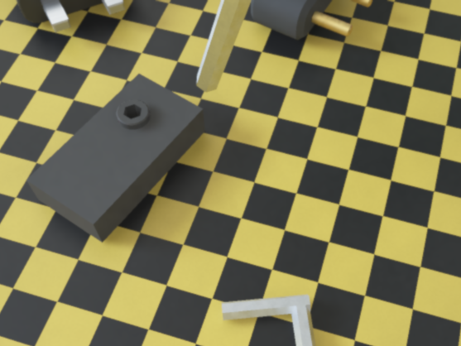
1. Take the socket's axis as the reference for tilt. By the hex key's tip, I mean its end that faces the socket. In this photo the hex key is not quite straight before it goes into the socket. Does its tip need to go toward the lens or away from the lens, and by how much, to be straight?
Toward the lens, 13°
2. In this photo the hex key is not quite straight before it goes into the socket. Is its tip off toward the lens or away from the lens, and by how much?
Away from the lens, 13°
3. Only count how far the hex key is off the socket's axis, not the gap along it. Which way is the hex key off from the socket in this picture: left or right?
right
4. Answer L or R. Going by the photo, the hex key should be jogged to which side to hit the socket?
L
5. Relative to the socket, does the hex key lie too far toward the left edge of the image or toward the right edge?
It lies too far toward the right edge.
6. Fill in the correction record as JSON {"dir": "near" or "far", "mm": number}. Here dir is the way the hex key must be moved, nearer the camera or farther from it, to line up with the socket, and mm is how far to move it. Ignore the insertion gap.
{"dir": "far", "mm": 33.6}
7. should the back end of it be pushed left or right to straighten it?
left
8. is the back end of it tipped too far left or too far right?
right
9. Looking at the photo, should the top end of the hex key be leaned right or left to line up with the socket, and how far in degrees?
Left, 13°
